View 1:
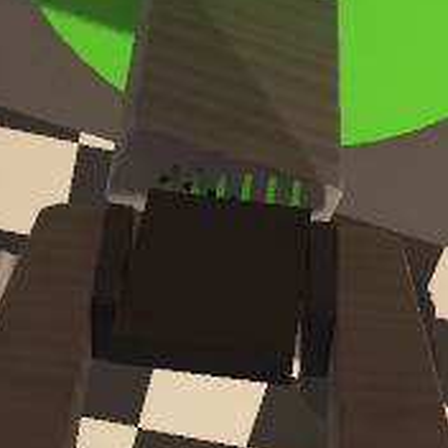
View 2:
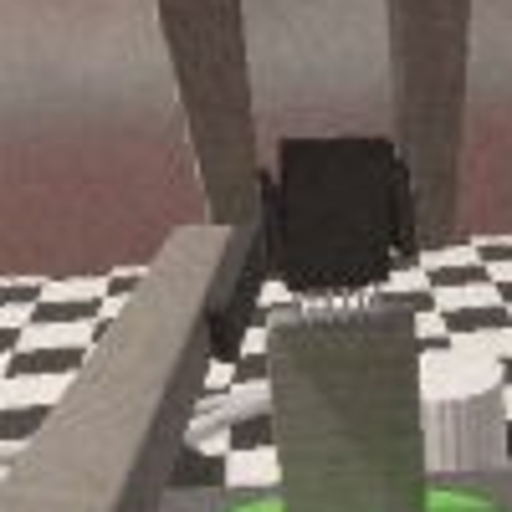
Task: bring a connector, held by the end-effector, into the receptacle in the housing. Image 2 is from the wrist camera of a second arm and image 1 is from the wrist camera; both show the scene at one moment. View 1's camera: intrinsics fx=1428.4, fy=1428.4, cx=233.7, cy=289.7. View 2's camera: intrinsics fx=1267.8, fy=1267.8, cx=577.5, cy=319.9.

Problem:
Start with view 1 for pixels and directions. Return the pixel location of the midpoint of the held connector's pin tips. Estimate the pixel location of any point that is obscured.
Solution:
(236, 175)

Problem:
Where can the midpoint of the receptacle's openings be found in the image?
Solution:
(222, 197)

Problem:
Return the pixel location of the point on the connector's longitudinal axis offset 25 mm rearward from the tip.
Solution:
(206, 333)

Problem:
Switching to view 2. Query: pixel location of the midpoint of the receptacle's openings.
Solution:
(340, 317)

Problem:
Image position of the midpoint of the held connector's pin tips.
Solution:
(337, 322)

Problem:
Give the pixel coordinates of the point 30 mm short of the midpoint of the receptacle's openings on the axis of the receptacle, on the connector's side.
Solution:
(324, 130)

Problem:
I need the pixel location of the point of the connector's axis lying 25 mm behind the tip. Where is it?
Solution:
(336, 165)

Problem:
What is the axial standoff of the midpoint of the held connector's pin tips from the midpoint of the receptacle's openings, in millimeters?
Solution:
1 mm

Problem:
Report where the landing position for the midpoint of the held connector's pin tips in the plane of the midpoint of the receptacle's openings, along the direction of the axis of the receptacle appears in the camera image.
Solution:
(337, 326)

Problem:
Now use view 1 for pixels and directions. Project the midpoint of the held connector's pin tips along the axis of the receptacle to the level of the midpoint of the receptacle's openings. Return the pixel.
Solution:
(236, 172)

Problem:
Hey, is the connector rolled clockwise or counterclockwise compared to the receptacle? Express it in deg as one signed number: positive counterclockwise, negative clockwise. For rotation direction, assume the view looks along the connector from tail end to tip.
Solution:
16

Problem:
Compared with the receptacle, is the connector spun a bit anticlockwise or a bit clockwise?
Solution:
anticlockwise

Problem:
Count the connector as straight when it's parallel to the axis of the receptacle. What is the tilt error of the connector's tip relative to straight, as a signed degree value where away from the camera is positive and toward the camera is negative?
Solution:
+2°

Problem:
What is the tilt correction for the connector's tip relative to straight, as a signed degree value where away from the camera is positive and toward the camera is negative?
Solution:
-2°

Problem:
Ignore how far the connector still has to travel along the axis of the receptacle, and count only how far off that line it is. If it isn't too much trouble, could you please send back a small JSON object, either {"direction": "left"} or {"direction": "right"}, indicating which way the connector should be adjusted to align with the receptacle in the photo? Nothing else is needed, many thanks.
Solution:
{"direction": "left"}

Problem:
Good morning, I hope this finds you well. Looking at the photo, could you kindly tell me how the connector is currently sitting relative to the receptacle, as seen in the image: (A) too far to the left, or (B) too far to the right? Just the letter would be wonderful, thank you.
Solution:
B

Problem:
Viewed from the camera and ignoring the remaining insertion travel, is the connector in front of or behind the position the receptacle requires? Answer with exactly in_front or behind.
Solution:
in_front

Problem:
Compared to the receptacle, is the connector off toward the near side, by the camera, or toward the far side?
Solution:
Toward the near side, 3 mm.

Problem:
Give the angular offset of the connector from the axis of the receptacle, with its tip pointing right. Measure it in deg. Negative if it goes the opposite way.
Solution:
4
